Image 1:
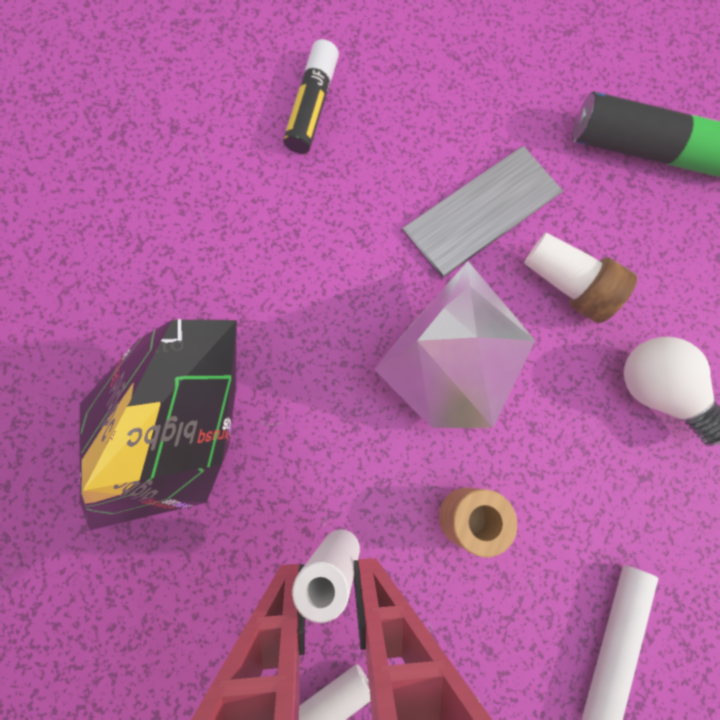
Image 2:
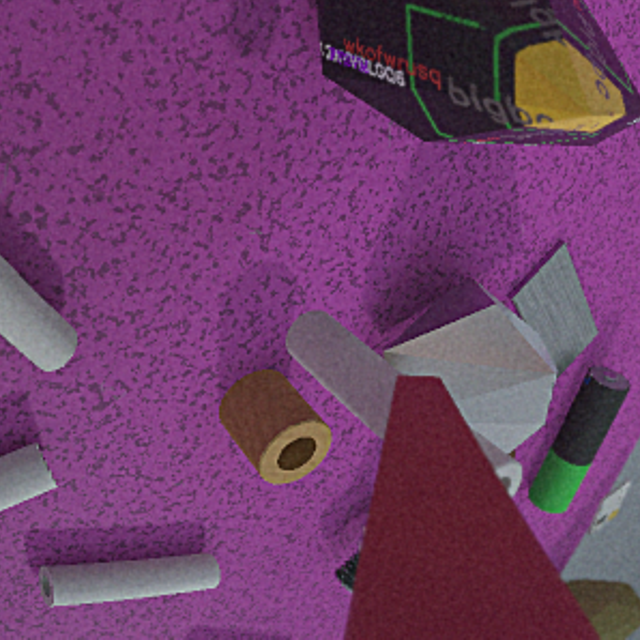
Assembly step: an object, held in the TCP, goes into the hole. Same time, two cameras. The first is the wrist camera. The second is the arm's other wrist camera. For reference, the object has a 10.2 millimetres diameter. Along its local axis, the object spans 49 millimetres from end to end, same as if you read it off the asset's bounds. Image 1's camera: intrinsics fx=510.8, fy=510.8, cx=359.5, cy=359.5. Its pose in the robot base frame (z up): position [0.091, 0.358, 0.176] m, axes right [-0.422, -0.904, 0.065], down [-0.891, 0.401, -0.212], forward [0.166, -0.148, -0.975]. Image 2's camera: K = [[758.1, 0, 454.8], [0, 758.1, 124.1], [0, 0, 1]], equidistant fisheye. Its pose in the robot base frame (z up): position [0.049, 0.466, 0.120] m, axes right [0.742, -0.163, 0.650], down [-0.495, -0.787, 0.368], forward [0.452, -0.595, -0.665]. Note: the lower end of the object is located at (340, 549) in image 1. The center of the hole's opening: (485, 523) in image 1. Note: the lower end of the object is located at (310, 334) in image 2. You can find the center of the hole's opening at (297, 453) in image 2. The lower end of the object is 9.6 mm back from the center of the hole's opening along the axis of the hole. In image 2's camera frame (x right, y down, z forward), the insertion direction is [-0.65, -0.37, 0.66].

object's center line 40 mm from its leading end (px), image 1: (325, 581)
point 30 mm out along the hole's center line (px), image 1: (523, 535)
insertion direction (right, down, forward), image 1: [-0.07, 0.21, 0.98]
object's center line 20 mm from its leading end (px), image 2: (375, 391)
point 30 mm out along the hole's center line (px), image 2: (376, 544)
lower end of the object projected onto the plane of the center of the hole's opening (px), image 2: (283, 306)
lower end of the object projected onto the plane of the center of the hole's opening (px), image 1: (339, 544)
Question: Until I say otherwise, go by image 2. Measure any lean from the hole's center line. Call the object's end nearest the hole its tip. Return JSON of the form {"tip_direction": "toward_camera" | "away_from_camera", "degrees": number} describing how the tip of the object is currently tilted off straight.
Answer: {"tip_direction": "away_from_camera", "degrees": 5}
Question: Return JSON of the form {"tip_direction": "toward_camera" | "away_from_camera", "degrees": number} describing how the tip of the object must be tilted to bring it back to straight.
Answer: {"tip_direction": "toward_camera", "degrees": 5}
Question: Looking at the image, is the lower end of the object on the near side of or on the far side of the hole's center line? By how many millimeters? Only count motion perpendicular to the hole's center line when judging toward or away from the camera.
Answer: near side, 39.9 mm
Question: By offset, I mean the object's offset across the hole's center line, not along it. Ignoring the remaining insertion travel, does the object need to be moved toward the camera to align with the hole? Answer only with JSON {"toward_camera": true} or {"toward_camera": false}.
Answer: {"toward_camera": false}
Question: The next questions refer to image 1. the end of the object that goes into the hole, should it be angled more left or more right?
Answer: left
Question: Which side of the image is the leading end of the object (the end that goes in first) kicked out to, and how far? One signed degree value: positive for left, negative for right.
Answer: -6°
